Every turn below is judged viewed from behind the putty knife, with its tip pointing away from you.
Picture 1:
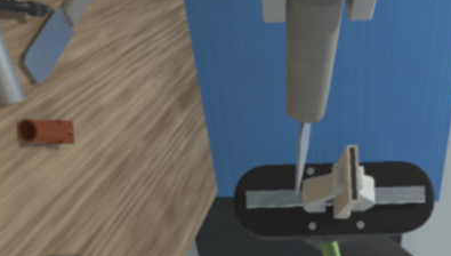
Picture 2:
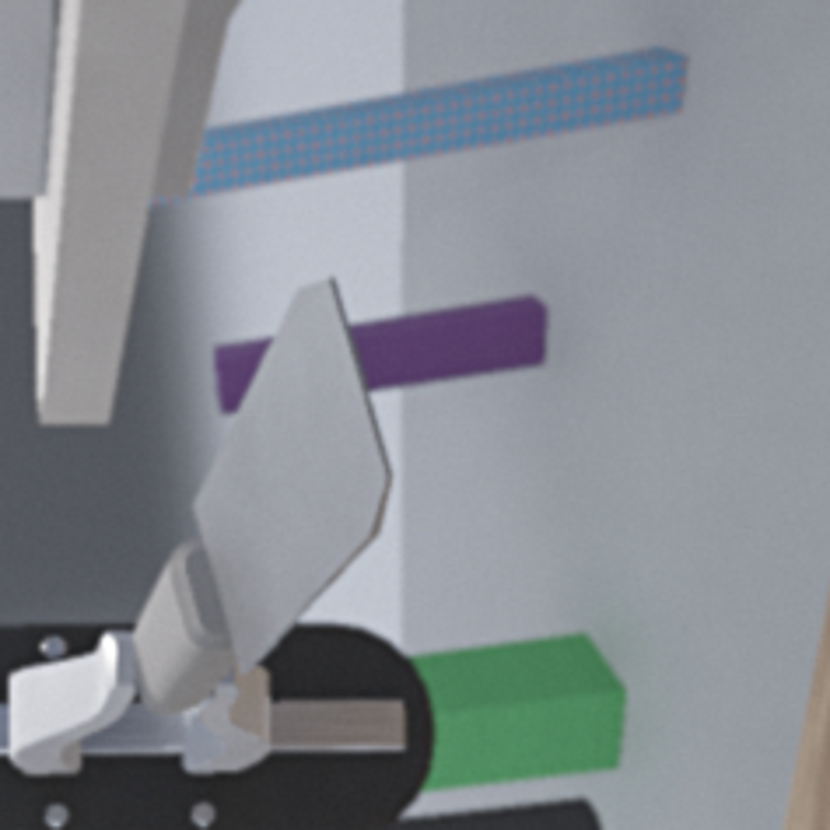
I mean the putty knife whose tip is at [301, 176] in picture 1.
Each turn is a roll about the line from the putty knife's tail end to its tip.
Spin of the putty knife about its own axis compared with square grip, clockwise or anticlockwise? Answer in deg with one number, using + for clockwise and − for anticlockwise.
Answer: 13.9
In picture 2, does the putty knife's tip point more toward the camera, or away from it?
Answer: toward
